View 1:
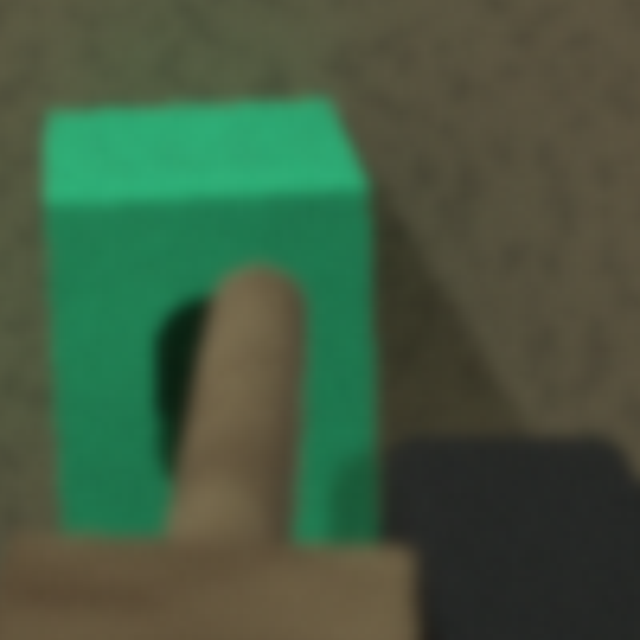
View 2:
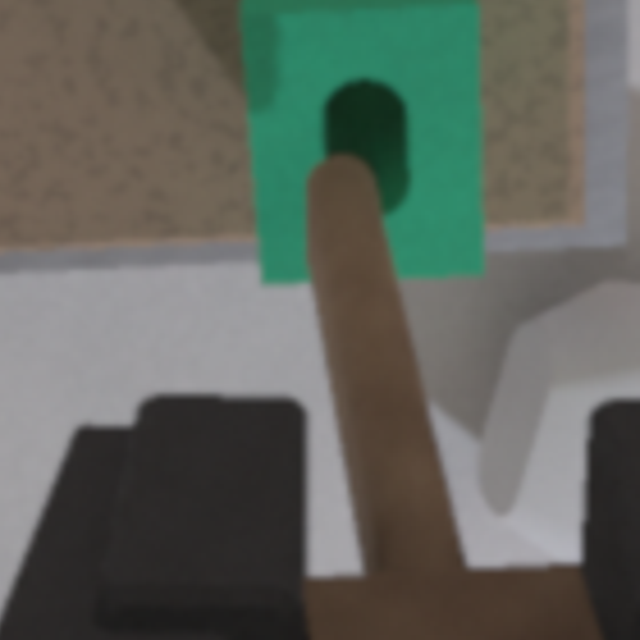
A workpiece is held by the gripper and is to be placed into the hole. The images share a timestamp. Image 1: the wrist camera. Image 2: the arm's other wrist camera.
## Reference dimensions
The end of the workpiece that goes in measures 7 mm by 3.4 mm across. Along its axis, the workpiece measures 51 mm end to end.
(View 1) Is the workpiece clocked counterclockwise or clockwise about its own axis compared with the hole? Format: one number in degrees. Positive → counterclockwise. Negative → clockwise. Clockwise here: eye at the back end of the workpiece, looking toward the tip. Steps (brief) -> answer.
Across its tip, its midline runs from [210, 359] to [305, 363]
Matched to the hole, that would run from [210, 362] to [305, 360]
So it's rolled about 3° clockwise
So: -3
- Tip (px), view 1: [258, 361]
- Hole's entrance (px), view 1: [214, 400]
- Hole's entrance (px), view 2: [366, 150]
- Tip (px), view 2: [339, 218]
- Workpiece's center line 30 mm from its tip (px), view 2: [415, 581]
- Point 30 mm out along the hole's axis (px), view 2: [377, 490]
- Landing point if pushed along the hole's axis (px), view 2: [339, 190]
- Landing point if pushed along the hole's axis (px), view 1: [253, 340]
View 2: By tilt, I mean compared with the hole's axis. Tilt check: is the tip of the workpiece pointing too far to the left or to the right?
left
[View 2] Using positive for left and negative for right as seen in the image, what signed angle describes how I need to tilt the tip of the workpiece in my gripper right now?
-5°
